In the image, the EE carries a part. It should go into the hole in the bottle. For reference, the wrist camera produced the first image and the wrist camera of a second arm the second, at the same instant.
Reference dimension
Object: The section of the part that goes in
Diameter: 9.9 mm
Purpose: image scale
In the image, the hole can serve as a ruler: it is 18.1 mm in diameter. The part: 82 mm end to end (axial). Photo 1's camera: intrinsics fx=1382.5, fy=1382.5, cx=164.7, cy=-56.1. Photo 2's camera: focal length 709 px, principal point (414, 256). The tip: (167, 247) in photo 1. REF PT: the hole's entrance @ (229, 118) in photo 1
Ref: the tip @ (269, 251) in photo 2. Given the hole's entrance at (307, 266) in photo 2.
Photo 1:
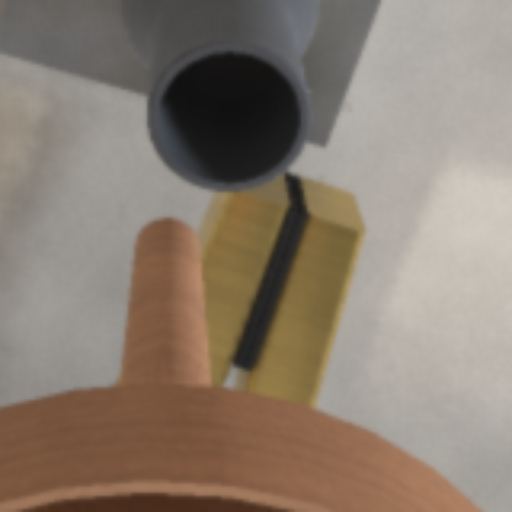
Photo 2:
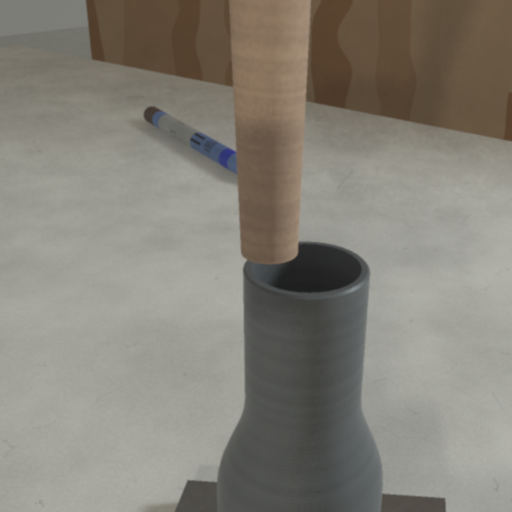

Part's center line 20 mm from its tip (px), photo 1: (165, 337)
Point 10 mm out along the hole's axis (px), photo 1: (232, 152)
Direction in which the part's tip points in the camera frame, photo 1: [0.01, -0.29, 0.96]
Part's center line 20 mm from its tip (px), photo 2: (269, 112)
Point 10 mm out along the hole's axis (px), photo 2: (309, 210)
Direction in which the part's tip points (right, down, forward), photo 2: [-0.09, 0.90, 0.43]
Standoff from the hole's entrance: 9 mm
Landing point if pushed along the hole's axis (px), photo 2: (269, 308)
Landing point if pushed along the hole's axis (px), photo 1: (167, 211)
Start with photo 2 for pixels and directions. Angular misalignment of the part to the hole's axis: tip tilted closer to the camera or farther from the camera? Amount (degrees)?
0.0°
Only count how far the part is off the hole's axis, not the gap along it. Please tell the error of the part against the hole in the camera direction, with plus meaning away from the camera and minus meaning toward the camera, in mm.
-14 mm
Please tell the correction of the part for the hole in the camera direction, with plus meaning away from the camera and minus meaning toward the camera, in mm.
+14 mm
